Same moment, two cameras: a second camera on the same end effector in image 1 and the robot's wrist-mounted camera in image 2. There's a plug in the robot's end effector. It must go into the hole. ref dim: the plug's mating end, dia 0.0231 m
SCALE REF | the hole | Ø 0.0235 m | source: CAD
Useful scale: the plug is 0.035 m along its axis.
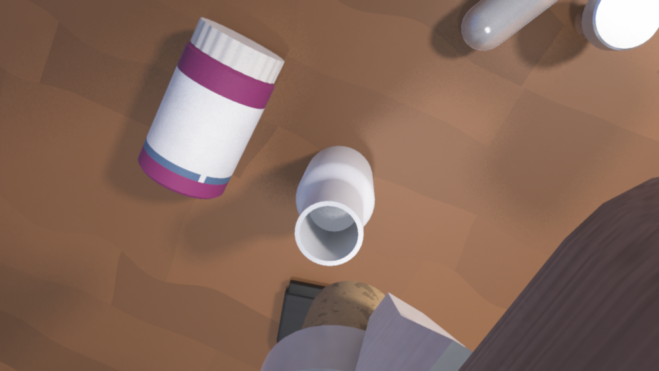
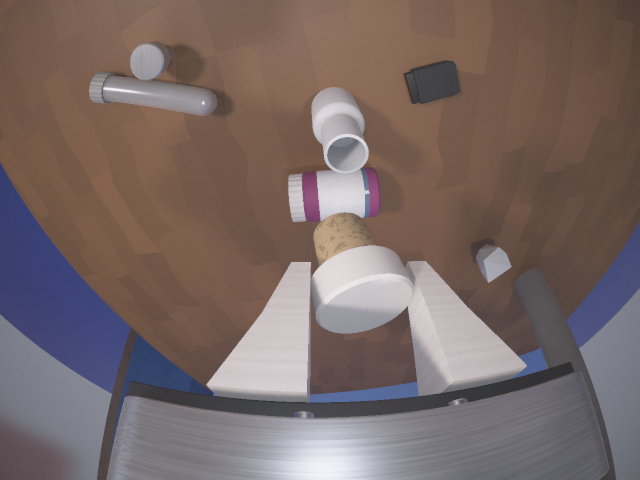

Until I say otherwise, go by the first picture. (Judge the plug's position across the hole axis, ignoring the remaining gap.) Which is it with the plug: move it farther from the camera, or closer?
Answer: Move it farther from the camera, 8.2 mm.
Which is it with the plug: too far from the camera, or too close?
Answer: Too close to the camera, 8.2 mm.
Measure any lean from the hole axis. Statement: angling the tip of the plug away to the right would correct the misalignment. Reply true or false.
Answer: false
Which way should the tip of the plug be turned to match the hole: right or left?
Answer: Left
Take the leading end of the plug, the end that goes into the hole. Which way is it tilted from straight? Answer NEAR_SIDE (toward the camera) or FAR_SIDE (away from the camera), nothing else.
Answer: NEAR_SIDE
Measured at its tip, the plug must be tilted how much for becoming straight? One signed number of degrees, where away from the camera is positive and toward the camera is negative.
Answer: +7.9°
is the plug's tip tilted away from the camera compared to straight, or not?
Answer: no
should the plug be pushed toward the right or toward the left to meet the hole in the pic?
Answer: toward the left
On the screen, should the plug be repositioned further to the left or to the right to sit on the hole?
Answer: It should be repositioned further to the left.
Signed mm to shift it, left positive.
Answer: 9.9 mm
